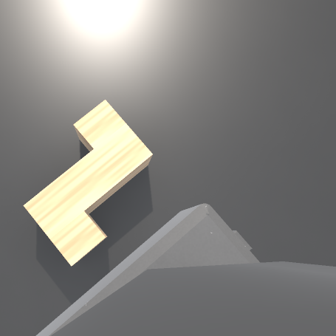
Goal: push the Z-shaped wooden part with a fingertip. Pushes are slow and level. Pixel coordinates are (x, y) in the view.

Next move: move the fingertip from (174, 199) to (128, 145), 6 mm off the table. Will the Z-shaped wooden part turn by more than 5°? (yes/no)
yes
